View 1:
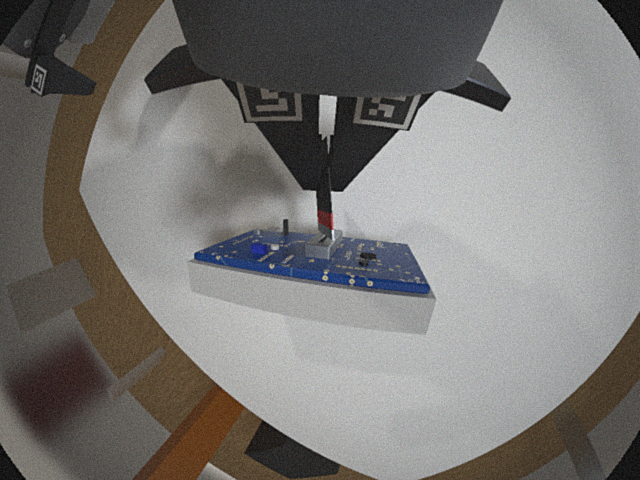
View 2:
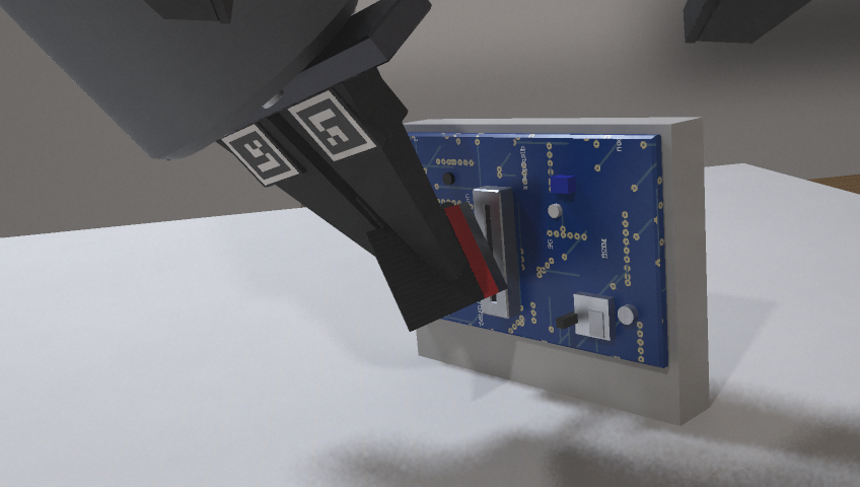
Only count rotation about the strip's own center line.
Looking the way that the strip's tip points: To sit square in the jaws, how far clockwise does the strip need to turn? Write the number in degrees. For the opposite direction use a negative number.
+13
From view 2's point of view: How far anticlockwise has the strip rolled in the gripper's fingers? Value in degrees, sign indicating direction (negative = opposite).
+13
